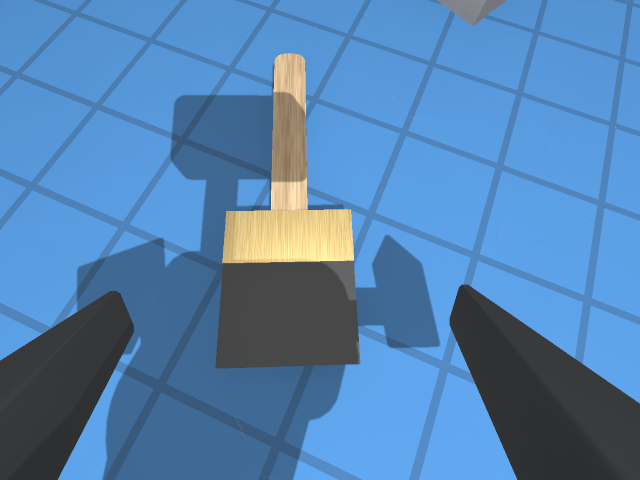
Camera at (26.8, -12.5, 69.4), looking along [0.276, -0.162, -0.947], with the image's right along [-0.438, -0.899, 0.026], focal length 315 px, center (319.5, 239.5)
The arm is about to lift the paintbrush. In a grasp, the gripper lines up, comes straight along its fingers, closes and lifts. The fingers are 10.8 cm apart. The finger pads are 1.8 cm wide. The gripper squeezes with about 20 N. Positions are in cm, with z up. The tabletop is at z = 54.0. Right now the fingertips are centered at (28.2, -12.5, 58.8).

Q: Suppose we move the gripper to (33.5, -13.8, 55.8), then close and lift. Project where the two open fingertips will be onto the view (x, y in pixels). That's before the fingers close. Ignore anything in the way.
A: (160, 201) and (388, 199)

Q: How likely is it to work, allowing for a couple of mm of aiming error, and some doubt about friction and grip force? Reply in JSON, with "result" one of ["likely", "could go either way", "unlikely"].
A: {"result": "could go either way"}

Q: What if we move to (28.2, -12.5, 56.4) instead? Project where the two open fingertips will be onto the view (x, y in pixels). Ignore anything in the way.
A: (161, 317) and (429, 312)

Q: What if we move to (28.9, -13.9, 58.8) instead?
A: (163, 274) and (476, 268)

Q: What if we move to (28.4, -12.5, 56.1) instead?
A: (163, 313) and (423, 308)
